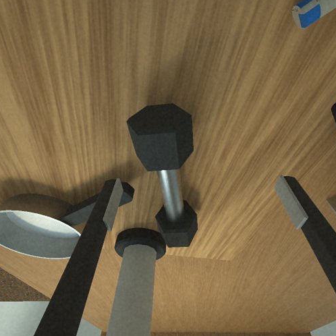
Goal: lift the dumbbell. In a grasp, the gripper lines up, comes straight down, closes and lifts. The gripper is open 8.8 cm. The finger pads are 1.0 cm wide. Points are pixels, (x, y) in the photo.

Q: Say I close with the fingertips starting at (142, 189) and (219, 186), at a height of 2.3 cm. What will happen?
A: It's held firmly, and lifts cleanly.
